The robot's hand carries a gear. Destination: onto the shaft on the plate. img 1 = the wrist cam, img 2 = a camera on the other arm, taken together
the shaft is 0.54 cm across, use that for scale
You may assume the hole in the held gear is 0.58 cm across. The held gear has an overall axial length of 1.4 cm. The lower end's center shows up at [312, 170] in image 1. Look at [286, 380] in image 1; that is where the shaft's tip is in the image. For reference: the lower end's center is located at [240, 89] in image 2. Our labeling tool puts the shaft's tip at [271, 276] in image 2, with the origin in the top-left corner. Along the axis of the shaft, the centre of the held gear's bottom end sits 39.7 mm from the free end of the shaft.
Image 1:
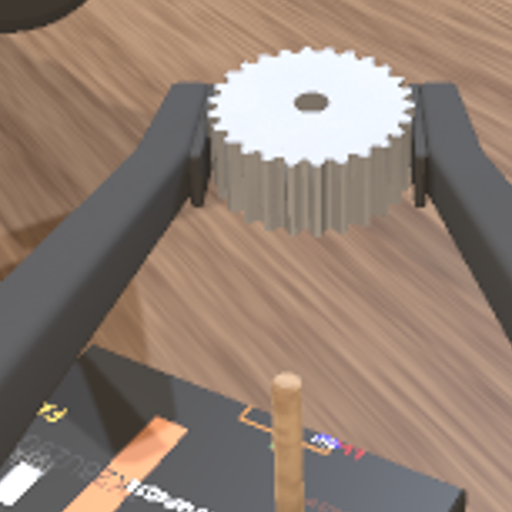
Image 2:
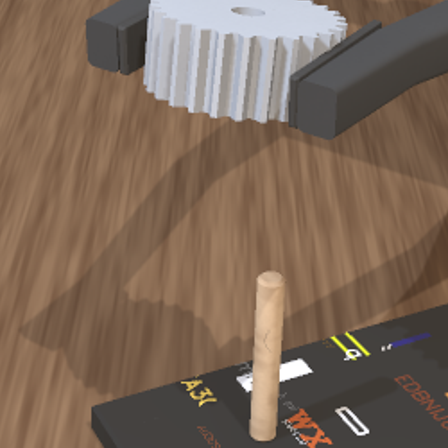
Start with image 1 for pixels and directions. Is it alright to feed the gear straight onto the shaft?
Not yet. Swing the gear's upper end 7.5° away from the camera, pivoting on its lower end. Shift the gear 5.4 mm left and 5.5 mm towards the camera. Then guide it straight on.
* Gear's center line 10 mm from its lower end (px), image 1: [311, 122]
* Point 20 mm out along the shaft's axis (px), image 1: [283, 287]
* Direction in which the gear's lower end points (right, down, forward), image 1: [-0.01, 0.86, 0.51]
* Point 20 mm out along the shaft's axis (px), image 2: [276, 184]
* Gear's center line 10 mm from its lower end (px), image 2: [245, 34]
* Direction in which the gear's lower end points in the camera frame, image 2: [-0.09, 0.92, 0.38]
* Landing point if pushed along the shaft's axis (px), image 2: [232, 281]
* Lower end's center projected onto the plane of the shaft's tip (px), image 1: [315, 358]
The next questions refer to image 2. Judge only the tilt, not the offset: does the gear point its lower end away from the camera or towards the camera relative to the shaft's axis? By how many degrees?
Towards, 6.5°
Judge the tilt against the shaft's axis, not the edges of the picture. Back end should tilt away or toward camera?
toward
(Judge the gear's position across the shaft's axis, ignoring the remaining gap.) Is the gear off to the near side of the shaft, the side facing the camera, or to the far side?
near
